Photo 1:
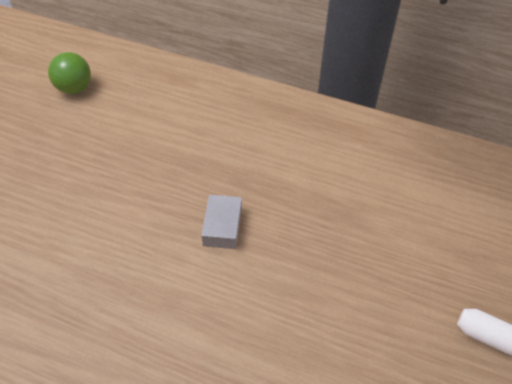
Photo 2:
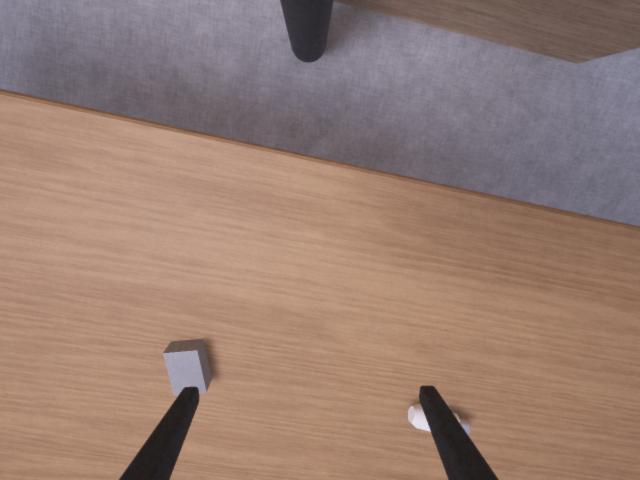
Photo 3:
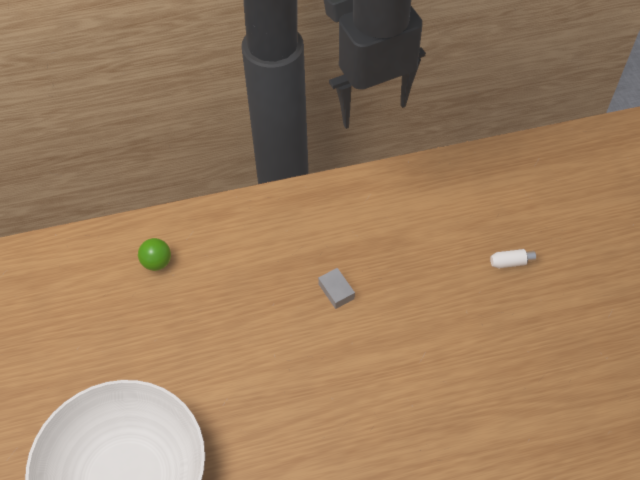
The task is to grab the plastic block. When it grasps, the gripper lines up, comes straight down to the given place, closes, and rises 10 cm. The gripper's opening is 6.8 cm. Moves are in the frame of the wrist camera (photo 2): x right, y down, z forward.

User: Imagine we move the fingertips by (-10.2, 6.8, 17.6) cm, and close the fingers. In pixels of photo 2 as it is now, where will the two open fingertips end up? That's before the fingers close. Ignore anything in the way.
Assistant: (151, 380) and (234, 380)

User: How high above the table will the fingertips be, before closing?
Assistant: 0.8 cm

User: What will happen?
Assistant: It's held firmly, and lifts cleanly.

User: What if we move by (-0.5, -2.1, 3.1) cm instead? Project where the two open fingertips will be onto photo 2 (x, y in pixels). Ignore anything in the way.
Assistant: (215, 305) and (385, 305)

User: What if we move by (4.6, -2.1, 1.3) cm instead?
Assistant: (345, 317) and (540, 316)

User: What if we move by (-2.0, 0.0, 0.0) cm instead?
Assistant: (133, 393) and (355, 392)

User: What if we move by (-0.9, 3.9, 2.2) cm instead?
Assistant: (196, 472) and (377, 470)

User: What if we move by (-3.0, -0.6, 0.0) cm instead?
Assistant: (100, 374) and (322, 372)

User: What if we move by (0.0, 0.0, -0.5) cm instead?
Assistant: (192, 402) and (424, 400)
